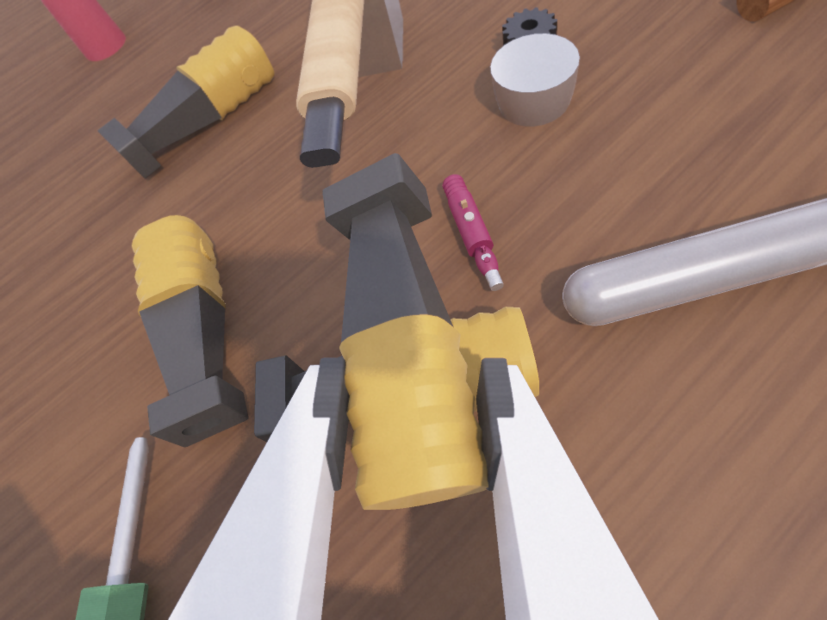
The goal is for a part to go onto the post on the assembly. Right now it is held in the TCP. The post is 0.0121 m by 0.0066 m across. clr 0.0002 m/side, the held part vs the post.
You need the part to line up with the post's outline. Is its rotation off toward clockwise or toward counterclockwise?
It's off toward counterclockwise.
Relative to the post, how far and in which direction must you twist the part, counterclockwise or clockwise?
Twist it 15° clockwise.
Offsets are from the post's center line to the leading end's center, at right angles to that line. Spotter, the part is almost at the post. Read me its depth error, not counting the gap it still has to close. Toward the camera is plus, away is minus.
+3.7 mm
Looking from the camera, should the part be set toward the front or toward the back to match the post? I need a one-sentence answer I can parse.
It should be set toward the back.
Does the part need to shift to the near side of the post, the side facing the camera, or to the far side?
far
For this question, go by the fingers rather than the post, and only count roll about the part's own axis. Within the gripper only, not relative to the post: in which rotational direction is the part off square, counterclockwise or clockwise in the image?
Counterclockwise
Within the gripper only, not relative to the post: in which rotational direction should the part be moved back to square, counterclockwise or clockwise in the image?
Clockwise
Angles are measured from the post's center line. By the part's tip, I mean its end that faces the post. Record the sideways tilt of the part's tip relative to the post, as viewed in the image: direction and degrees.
Left, 10°
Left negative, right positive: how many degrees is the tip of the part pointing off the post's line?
-10°
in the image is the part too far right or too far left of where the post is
too far right
